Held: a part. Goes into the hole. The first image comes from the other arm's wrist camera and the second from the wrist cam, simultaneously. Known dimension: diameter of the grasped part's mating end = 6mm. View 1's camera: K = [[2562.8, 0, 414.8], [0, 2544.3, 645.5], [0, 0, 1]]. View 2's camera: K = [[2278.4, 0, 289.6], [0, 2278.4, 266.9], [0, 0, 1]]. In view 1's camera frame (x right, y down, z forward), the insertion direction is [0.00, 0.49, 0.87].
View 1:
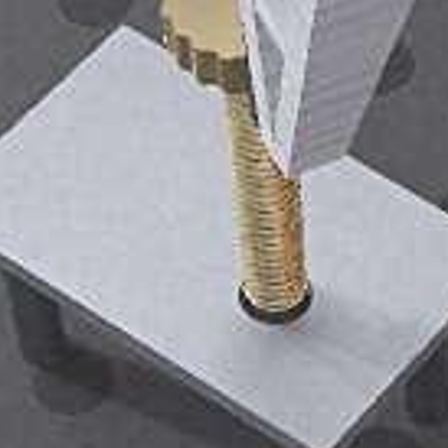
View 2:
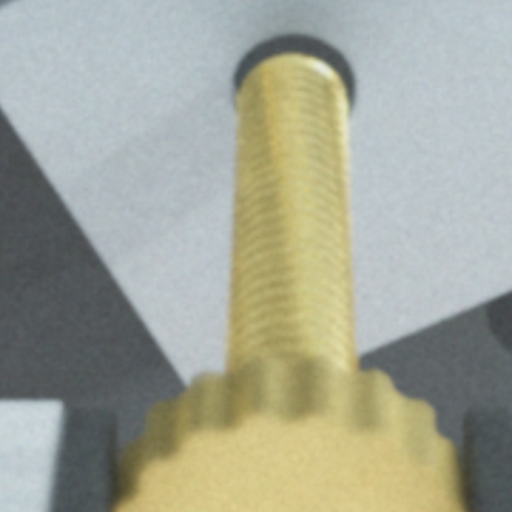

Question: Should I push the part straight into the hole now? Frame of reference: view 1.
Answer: Yes. It's lined up and straight, so guide it straight in.
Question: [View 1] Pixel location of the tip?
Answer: (275, 287)
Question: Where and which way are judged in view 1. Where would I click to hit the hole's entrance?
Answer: (276, 294)
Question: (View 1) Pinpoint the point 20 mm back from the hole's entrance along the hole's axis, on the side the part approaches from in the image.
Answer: (263, 154)
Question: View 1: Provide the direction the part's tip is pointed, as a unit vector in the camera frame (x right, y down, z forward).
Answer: [0.00, 0.48, 0.88]
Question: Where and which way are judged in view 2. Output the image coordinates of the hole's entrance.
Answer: (293, 90)
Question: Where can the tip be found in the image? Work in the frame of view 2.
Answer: (291, 101)
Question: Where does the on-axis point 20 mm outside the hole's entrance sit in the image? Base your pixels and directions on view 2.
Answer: (294, 288)
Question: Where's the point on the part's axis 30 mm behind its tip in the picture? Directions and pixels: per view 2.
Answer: (290, 430)
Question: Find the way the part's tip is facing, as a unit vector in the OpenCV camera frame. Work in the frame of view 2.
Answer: [0.00, -0.53, 0.85]
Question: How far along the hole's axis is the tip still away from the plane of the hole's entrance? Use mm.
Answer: 1 mm
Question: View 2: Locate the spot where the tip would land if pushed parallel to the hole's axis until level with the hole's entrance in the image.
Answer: (291, 90)
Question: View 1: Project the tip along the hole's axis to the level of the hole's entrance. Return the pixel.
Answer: (276, 295)
